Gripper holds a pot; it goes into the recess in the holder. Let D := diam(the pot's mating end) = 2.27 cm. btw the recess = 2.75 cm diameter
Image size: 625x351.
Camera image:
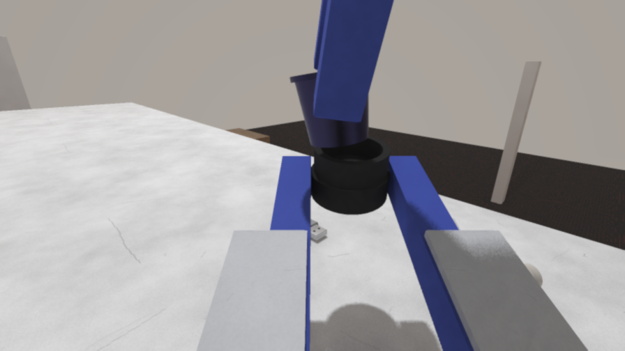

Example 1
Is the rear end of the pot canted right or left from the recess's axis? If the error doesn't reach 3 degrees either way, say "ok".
Left
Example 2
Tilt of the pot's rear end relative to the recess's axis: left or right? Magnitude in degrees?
10 degrees left
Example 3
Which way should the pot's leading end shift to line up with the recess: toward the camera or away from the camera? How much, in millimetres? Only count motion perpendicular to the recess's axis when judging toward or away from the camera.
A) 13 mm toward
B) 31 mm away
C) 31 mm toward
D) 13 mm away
D
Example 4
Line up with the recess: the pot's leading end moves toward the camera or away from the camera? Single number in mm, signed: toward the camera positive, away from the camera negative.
-13
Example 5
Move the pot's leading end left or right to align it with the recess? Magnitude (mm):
5 mm right
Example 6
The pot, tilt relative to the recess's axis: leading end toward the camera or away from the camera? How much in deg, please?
9 degrees toward
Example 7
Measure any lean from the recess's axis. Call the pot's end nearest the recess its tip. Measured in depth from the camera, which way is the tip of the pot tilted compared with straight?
Toward the camera
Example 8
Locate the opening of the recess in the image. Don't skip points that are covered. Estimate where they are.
(351, 147)
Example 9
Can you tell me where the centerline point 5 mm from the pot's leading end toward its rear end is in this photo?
(337, 127)
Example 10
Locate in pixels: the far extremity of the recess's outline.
(351, 135)
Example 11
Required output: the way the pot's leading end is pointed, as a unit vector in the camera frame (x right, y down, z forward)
[0.15, 0.93, 0.32]
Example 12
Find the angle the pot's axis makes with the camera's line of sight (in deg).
77
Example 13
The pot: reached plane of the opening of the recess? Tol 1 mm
No
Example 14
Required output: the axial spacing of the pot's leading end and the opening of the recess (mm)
9
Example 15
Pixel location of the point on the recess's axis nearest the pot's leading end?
(353, 128)
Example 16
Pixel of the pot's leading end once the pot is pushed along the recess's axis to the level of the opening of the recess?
(338, 159)
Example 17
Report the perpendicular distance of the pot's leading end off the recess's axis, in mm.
14
